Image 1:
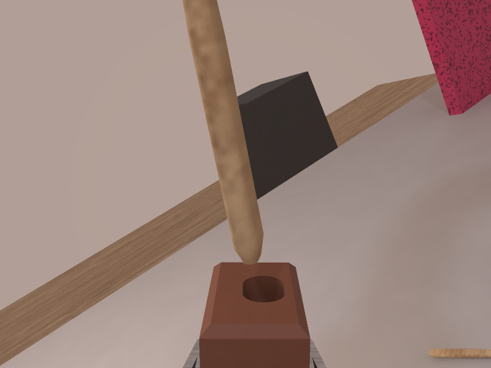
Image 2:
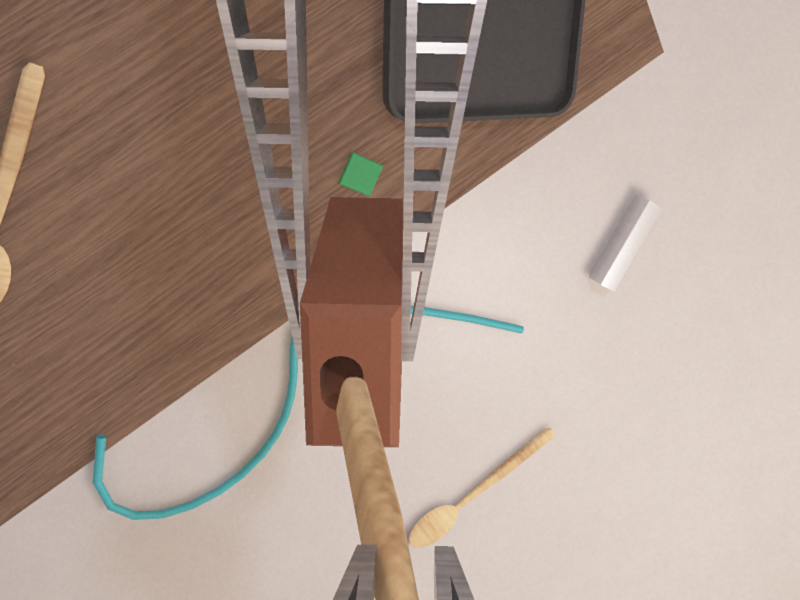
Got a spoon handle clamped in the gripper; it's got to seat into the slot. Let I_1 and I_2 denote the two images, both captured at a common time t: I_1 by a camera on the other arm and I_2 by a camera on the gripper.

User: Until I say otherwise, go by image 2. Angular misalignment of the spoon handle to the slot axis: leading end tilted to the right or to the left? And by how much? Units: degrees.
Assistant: Left, 10°

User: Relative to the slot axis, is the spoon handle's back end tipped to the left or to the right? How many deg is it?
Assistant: Right, 10°

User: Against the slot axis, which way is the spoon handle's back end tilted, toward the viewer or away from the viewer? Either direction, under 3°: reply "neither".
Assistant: Toward

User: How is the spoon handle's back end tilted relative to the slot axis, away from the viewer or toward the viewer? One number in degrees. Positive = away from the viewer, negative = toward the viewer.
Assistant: -5

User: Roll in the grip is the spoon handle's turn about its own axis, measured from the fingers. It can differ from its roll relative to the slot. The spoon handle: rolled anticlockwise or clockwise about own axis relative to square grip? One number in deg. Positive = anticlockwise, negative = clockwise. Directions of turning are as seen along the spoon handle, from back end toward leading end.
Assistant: -12

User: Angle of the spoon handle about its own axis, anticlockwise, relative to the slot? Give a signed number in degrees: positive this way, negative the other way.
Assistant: -13

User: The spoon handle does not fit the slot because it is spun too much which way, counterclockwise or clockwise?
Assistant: clockwise

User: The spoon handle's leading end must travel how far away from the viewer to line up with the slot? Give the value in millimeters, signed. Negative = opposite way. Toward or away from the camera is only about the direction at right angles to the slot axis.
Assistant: 4.3

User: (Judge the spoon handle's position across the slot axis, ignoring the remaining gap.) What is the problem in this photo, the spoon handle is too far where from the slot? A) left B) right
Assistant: B
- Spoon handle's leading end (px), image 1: [252, 258]
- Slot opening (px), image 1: [263, 288]
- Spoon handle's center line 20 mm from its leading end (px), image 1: [234, 168]
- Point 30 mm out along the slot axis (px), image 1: [263, 156]
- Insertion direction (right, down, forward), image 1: [0.00, 0.97, 0.23]
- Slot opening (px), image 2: [341, 384]
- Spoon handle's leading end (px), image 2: [349, 390]
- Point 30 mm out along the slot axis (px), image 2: [328, 470]
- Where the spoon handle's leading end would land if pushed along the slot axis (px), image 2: [352, 368]
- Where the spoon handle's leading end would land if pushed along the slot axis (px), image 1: [252, 296]

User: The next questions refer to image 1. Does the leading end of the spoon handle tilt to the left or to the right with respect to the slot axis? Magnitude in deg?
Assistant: Right, 10°

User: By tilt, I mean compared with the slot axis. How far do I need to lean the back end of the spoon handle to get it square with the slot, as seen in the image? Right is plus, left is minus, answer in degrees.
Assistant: 10°

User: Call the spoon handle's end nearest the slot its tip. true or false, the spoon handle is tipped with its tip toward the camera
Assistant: false

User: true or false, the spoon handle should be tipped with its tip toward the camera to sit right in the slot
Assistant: true

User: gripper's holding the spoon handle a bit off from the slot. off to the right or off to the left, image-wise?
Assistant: to the left

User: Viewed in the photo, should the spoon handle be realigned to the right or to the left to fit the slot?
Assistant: Right
